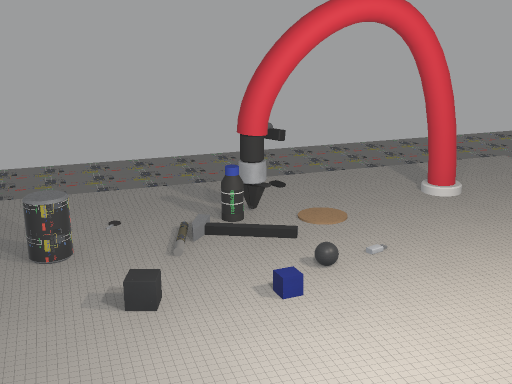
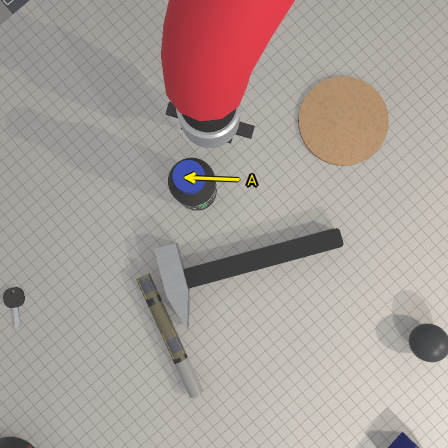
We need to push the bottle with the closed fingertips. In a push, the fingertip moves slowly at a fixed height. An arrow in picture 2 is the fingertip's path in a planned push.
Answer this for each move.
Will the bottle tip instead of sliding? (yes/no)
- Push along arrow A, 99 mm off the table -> yes
